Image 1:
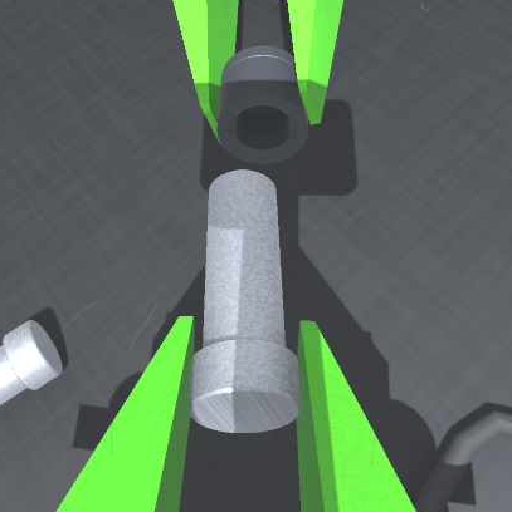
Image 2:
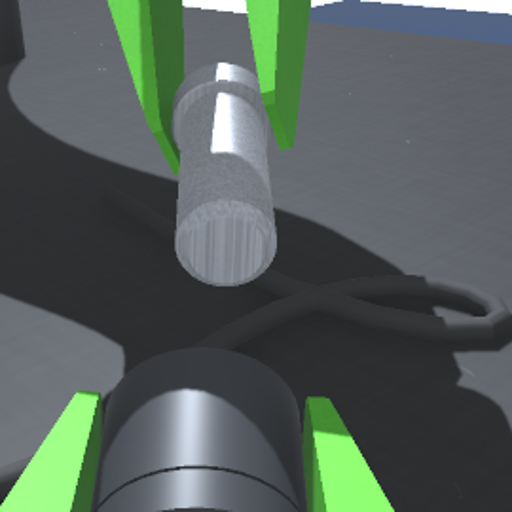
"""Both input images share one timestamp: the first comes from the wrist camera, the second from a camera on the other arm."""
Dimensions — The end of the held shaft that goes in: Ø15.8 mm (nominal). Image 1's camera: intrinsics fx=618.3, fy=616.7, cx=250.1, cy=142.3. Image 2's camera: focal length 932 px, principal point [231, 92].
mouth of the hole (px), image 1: [262, 131]
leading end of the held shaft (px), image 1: [242, 186]
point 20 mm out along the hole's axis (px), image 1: [262, 183]
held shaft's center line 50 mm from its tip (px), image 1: [244, 396]
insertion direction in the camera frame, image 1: [0.02, -0.67, 0.74]
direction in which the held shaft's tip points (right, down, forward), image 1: [-0.02, -0.71, 0.70]
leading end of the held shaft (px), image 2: [226, 251]
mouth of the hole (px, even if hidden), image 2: [202, 421]
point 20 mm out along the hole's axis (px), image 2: [206, 319]
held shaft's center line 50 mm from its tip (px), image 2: [222, 113]
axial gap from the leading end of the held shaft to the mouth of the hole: 27 mm
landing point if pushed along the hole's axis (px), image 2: [225, 379]
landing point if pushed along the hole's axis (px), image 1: [245, 113]

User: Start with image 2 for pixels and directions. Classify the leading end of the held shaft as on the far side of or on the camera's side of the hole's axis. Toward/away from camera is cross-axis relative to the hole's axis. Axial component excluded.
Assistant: camera's side

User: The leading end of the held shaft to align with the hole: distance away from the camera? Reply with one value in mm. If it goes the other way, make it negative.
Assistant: 7

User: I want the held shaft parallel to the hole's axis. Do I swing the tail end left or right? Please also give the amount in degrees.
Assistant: right, 1 degree

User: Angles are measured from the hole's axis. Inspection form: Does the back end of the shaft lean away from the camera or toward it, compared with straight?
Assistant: The back end leans 3° away from the camera.

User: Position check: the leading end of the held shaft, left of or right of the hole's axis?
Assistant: right

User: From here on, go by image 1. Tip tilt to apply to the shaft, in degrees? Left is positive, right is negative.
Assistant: -2°
